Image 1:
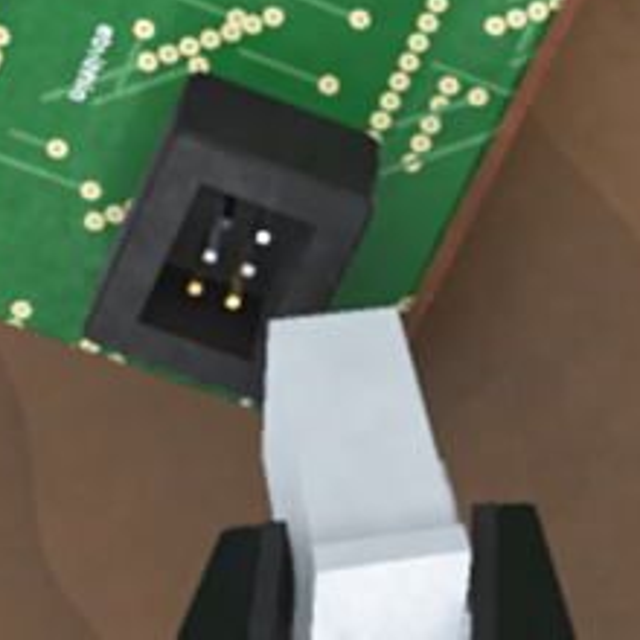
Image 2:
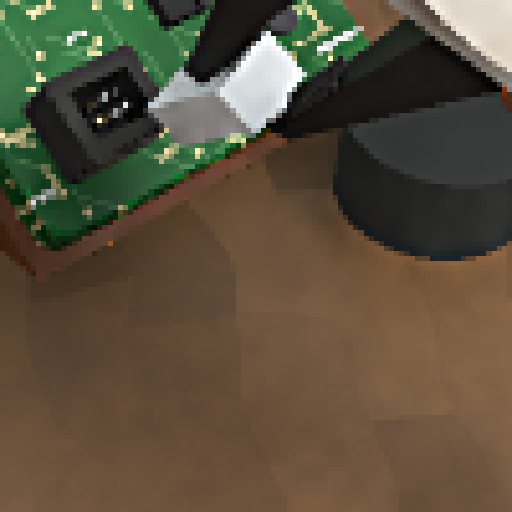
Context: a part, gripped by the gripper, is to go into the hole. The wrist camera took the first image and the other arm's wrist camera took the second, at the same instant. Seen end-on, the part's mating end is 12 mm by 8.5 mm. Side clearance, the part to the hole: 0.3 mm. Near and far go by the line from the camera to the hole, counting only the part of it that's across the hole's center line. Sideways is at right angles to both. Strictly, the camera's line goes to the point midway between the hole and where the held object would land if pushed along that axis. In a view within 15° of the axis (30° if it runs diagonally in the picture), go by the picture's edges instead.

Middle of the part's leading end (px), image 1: (328, 378)
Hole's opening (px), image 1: (226, 274)
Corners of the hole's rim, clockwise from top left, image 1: (200, 182), (317, 226), (252, 363), (136, 321)
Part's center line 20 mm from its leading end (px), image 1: (381, 616)
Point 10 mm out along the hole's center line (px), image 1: (208, 353)
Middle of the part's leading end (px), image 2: (184, 102)
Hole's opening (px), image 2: (111, 101)
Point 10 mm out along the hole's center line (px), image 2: (136, 76)
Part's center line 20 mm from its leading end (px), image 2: (254, 84)
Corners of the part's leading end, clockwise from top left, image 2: (189, 57), (222, 95), (180, 147), (145, 109)
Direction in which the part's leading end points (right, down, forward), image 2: [-0.46, 0.05, 0.89]
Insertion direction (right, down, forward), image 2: [-0.38, 0.32, 0.87]
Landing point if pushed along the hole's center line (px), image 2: (151, 133)
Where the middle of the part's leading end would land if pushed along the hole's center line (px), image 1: (341, 275)
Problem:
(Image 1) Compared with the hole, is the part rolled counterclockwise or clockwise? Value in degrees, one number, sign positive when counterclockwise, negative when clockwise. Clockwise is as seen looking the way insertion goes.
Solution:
+20
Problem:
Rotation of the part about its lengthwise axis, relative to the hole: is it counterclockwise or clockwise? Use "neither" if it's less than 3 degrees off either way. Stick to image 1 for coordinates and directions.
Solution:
Counterclockwise
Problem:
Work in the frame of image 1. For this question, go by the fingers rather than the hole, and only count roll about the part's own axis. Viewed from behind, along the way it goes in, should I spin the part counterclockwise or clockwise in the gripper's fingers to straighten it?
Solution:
counterclockwise
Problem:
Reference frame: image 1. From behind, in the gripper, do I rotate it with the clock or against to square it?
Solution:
against
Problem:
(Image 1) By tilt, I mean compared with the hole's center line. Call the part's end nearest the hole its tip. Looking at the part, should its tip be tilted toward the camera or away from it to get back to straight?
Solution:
away
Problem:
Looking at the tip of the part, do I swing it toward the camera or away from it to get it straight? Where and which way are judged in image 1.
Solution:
Away
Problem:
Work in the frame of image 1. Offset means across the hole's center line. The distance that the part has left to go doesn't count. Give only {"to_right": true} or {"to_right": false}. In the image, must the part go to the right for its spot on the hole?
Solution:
{"to_right": false}
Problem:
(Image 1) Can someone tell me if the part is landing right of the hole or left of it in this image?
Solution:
It's landing right of it.
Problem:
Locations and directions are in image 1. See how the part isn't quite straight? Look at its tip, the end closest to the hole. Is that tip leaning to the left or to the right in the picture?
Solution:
Left
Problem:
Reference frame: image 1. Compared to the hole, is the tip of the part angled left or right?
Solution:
Left.
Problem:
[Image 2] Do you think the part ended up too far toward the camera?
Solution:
No
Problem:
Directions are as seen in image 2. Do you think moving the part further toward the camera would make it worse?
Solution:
No
